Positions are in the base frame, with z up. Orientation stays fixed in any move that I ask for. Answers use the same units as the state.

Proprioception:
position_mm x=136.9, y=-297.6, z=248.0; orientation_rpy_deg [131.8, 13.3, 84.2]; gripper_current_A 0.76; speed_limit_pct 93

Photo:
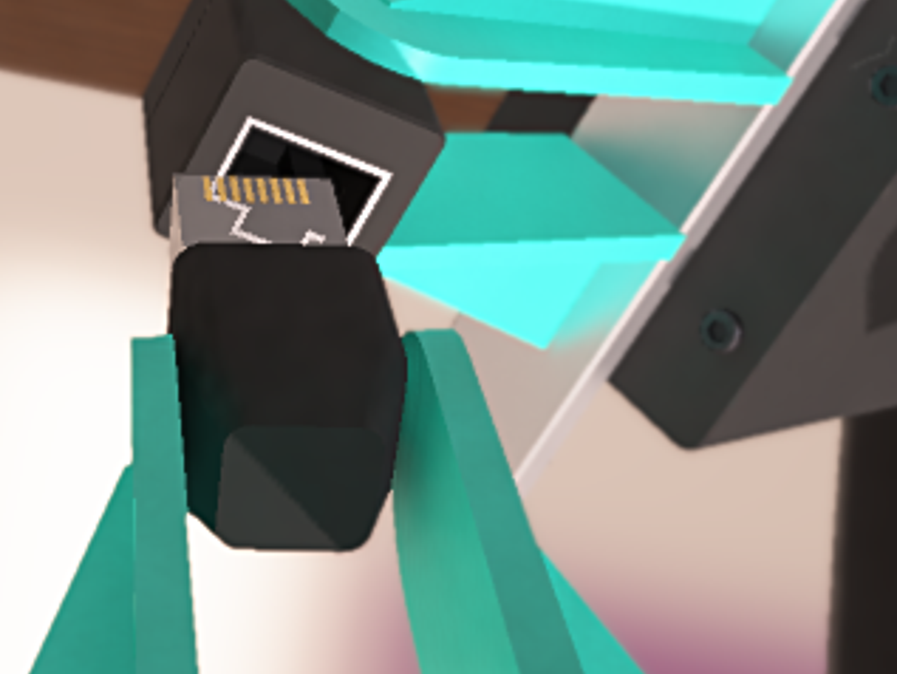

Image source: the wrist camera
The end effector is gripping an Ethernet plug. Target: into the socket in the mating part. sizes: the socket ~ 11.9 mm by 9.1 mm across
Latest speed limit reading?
93%
